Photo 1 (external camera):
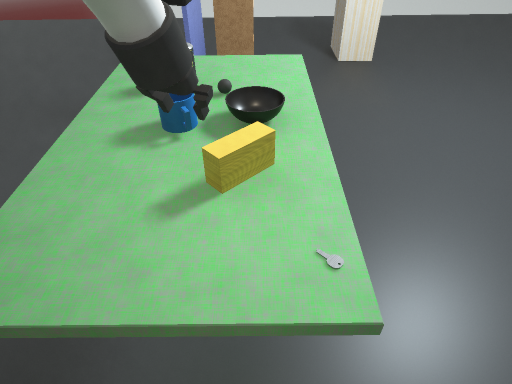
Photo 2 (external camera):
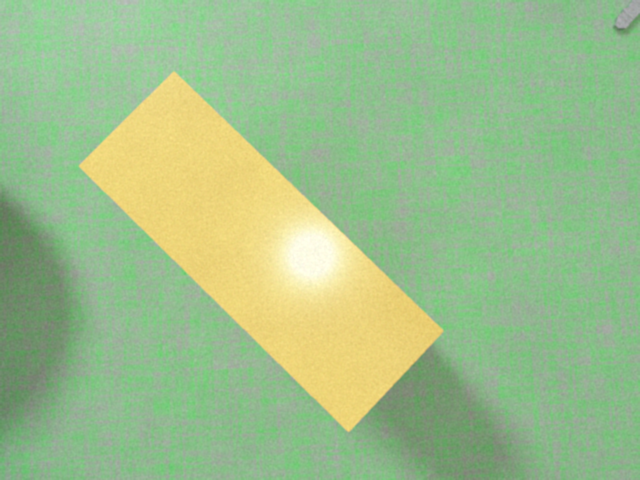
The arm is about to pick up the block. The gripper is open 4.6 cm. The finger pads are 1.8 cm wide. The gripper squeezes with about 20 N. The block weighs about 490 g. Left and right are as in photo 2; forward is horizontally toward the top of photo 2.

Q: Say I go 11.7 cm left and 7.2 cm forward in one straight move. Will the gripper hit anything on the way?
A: No
